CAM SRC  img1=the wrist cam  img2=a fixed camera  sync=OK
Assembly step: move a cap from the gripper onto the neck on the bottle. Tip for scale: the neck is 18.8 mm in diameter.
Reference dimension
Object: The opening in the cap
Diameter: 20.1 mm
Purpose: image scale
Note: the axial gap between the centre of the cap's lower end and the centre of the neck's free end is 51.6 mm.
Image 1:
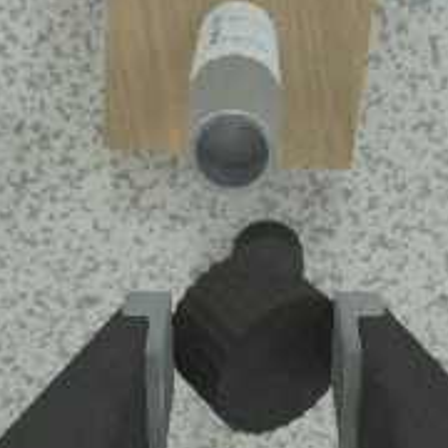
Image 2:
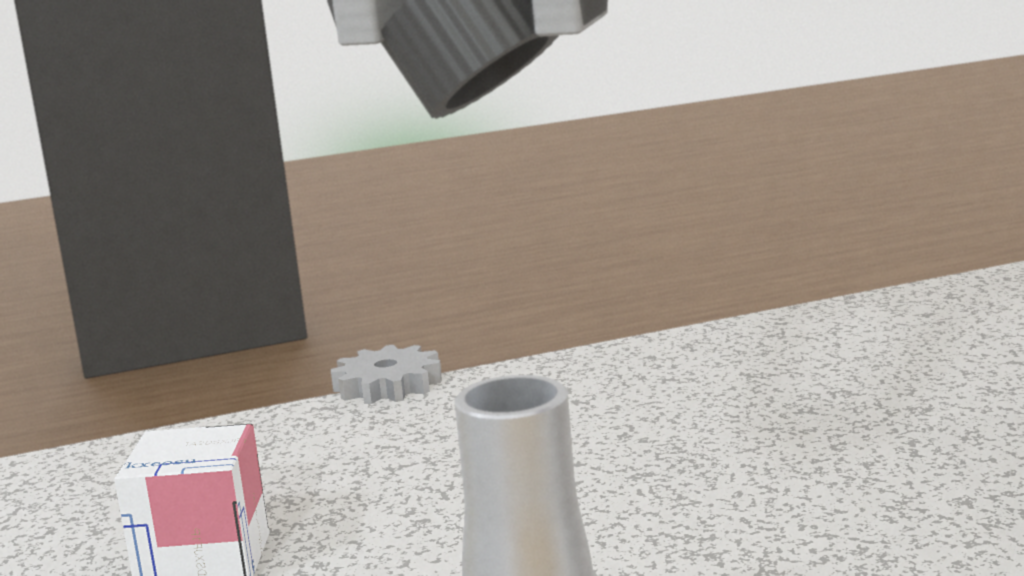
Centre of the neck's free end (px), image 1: [231, 154]
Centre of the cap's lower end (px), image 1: [233, 318]
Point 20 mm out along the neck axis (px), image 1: [230, 190]
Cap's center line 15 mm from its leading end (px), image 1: [284, 366]
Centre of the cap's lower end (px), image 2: [497, 72]
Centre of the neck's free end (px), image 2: [510, 394]
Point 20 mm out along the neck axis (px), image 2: [500, 278]
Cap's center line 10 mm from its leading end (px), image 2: [462, 21]
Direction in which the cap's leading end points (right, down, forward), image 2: [0.56, 0.83, -0.04]
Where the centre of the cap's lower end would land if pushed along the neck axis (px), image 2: [523, 371]
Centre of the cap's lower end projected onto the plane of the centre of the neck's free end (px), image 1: [237, 199]
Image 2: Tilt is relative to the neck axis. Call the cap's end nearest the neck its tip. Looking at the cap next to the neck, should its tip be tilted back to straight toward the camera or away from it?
Its tip should be tilted back away from the camera.
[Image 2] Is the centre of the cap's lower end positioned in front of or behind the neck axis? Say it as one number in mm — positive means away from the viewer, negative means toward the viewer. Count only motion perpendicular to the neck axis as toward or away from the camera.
10.1
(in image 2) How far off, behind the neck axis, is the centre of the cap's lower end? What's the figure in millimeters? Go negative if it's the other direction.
10.1
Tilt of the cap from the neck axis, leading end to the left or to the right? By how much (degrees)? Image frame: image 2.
Right, 29.0°
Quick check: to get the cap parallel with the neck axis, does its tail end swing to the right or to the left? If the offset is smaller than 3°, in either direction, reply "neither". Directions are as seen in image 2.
Right
